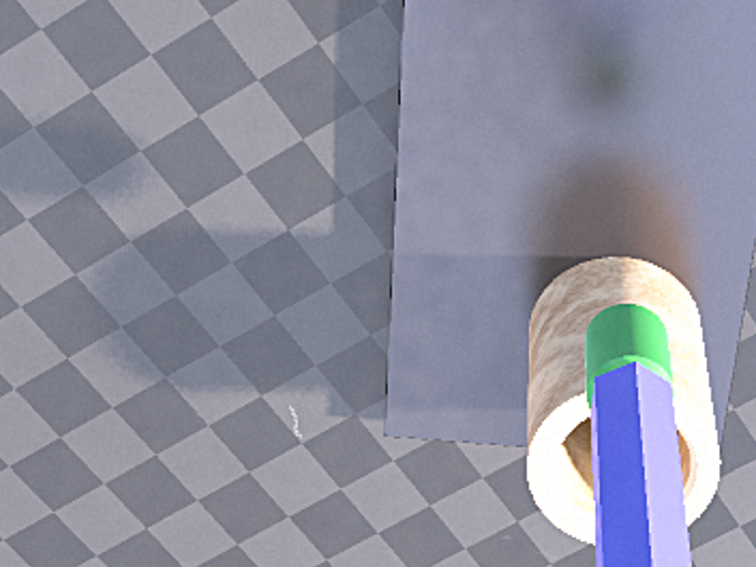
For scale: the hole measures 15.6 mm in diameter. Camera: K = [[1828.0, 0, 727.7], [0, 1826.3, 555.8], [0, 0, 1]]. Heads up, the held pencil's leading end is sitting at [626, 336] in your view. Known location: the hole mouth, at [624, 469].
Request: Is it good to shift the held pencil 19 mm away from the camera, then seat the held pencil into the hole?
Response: Yes. It's already straight, so go ahead.
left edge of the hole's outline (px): [556, 473]
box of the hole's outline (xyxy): [556, 411, 691, 524]
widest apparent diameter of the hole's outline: 135 px
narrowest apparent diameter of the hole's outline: 113 px
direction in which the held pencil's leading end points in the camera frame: [-0.08, -0.58, 0.81]
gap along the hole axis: 3 mm
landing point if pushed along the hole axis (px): [624, 321]
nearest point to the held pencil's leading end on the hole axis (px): [625, 485]
